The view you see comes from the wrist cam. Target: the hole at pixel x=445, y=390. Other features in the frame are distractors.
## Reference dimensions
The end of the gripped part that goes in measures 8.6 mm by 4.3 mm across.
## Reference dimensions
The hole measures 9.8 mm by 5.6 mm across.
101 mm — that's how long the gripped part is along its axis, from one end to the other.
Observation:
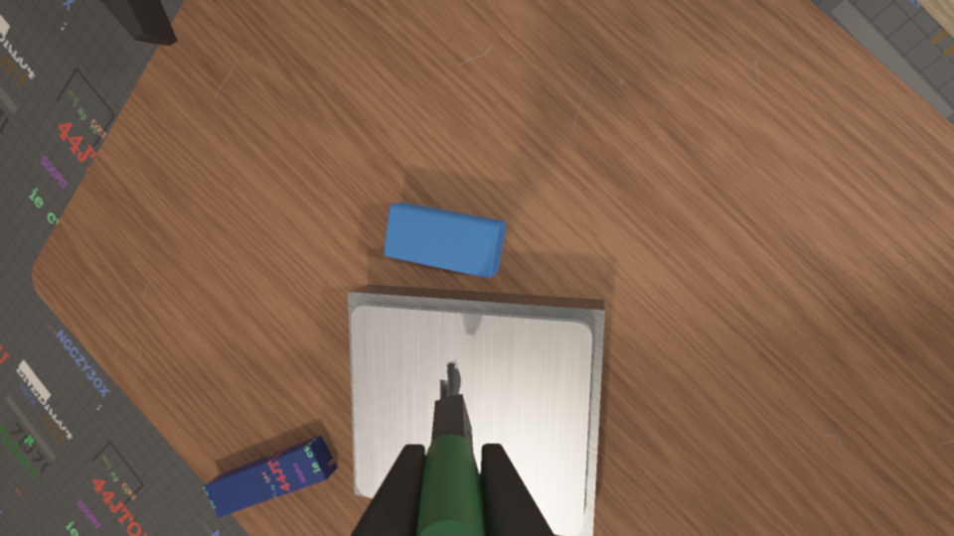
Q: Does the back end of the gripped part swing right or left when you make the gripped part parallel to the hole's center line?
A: Left
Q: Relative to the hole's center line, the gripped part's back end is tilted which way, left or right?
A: Right
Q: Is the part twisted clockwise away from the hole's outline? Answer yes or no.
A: No
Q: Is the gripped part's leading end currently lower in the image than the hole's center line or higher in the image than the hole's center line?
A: Higher
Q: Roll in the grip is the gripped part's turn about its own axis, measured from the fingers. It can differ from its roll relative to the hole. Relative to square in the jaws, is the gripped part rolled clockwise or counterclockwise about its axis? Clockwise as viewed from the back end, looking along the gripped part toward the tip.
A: Counterclockwise
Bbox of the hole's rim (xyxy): [439, 379, 450, 400]
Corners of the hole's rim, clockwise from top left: (439, 379), (450, 380), (450, 400), (439, 399)
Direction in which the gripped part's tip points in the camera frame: [-0.03, -0.15, 0.99]
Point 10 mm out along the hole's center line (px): (438, 399)
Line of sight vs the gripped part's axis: 22°
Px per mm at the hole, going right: 2.1
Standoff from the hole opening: 16 mm
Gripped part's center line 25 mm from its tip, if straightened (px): (434, 395)
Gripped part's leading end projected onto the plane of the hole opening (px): (464, 357)
